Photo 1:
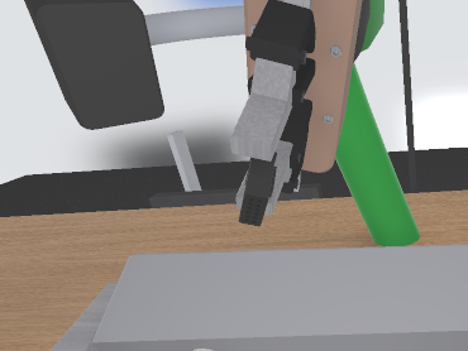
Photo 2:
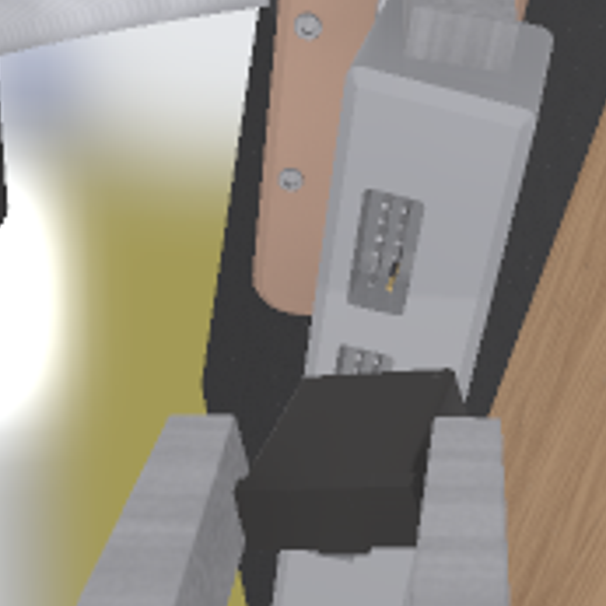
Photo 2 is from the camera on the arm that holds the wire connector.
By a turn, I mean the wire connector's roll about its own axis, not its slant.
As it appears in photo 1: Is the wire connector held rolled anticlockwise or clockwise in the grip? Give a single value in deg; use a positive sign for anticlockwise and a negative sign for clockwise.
-11

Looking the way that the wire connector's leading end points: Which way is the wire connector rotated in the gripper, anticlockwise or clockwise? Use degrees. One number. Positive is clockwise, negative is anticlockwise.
-11

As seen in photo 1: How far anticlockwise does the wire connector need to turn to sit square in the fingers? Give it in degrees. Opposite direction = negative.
11
